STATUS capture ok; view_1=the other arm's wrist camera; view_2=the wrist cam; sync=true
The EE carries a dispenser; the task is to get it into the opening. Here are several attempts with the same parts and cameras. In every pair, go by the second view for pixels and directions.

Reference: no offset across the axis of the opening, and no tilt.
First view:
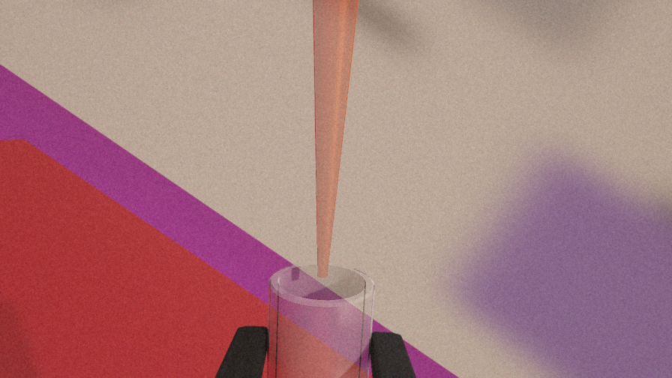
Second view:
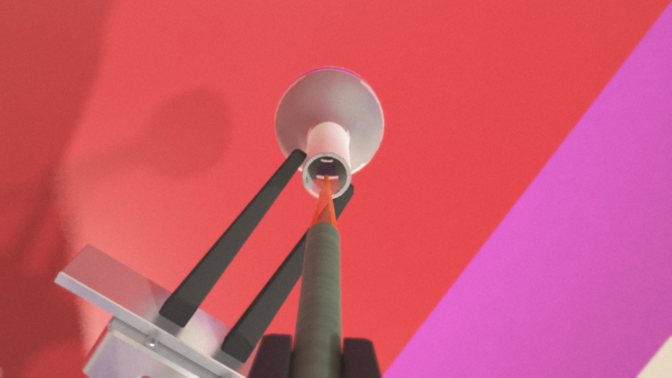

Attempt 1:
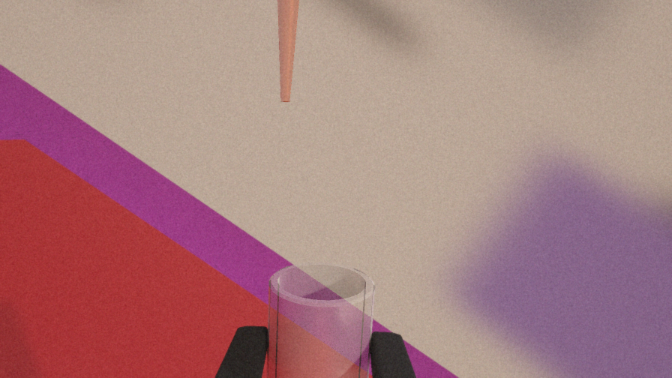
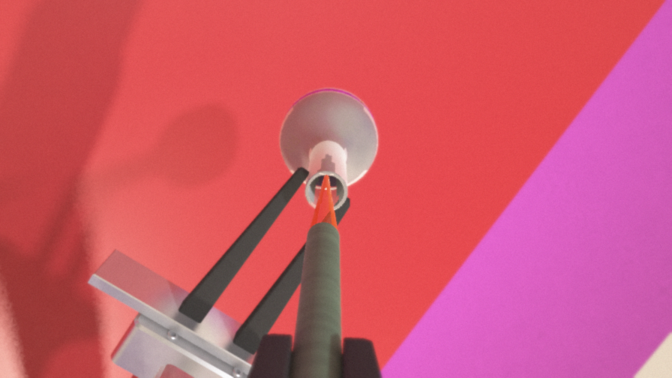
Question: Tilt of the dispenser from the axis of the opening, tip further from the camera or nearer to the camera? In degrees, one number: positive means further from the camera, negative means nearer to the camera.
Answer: 0
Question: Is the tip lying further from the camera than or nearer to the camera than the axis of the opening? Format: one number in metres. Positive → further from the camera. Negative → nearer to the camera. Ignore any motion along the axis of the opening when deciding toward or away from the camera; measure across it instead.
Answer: -0.0145
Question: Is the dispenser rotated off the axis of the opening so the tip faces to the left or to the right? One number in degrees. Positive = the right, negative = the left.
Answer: 0

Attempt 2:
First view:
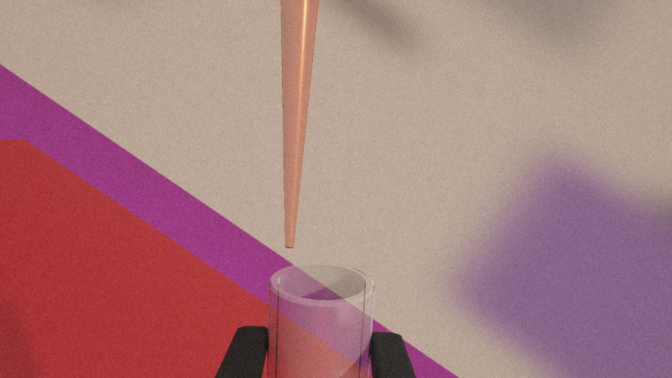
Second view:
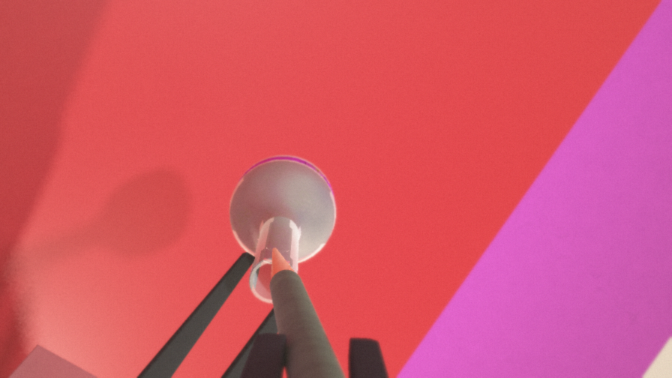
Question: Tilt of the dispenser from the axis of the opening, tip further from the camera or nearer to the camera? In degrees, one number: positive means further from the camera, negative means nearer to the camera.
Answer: 11
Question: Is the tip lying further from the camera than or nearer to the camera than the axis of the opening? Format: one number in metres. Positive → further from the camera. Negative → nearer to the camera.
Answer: -0.0123
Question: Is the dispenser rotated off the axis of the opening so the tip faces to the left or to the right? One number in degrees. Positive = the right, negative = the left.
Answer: -5
